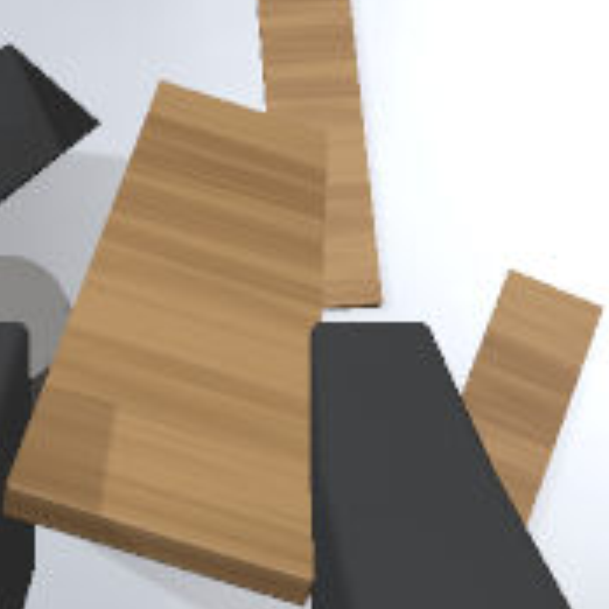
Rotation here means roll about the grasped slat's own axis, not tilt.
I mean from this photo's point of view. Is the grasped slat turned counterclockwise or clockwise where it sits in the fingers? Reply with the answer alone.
clockwise
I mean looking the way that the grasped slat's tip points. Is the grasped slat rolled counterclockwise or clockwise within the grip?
clockwise
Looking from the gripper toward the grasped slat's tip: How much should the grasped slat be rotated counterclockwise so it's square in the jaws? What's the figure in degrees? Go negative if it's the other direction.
18
